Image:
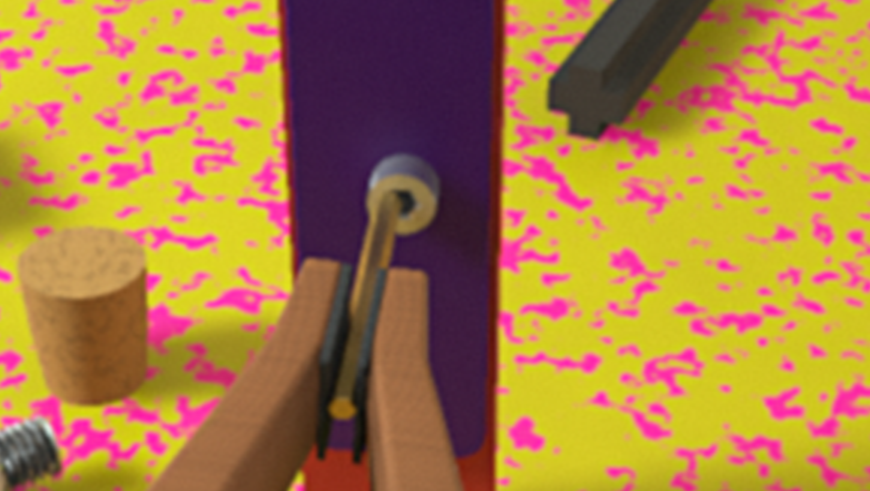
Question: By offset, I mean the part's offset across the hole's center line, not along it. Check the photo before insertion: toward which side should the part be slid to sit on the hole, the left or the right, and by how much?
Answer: The right, 2.0 mm

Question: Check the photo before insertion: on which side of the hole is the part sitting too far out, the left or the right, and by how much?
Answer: The left, 2.0 mm
